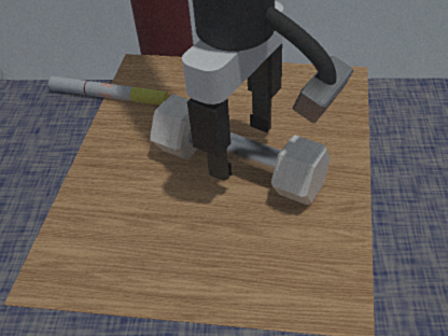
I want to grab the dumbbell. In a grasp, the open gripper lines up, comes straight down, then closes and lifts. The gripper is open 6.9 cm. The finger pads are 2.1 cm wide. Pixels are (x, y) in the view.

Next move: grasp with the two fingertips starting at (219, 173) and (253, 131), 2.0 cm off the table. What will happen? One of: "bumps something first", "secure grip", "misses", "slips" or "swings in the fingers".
secure grip
